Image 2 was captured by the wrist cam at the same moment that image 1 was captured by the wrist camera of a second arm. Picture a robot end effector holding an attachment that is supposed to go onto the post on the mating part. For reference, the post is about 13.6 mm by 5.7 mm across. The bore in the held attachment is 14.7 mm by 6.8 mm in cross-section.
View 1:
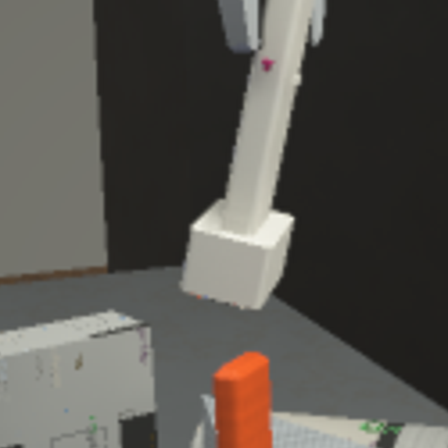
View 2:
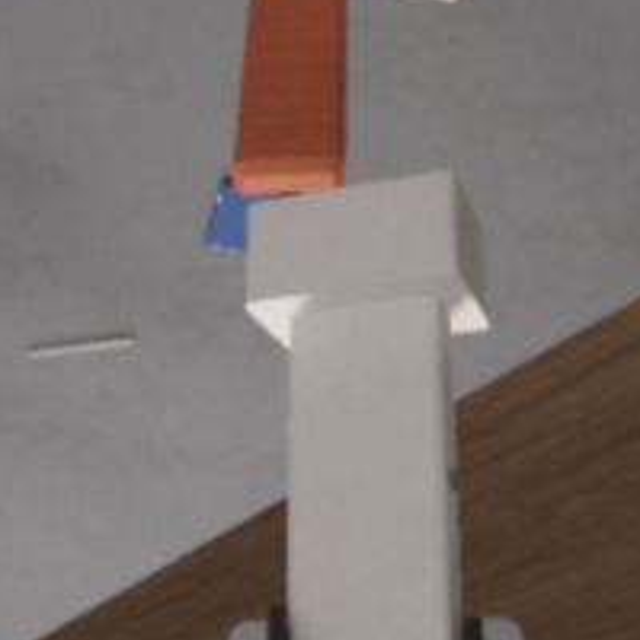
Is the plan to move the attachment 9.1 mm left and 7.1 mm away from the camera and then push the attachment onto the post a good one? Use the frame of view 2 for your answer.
No. Swing the attachment's tail end 15 degrees toward the camera, pivoting on its leading end. Twist it 15 degrees clockwise, as seen from its tail end. Then make that move, and guide it straight on.
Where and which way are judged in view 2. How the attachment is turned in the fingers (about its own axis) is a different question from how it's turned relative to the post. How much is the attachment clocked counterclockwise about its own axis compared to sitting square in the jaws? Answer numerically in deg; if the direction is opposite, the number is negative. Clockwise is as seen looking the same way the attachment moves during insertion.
+17
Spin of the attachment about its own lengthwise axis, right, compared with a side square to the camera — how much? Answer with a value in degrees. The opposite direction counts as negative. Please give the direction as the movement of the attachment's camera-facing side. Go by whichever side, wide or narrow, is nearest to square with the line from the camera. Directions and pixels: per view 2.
-17
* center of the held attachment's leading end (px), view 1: (232, 283)
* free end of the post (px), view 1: (241, 360)
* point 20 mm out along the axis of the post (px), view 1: (236, 251)
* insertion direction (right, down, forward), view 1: [0.03, 0.96, 0.28]
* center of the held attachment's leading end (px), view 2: (368, 215)
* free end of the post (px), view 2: (288, 183)
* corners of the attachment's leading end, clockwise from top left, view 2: (245, 202), (453, 166), (485, 230), (294, 258)
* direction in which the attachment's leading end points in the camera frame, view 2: [-0.02, -0.97, 0.26]
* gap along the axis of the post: 11.7 mm
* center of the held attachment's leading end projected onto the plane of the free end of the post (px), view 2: (367, 142)
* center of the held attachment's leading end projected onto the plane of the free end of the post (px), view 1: (235, 343)
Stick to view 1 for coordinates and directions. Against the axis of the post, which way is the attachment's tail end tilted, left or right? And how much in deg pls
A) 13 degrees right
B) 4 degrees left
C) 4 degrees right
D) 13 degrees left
A
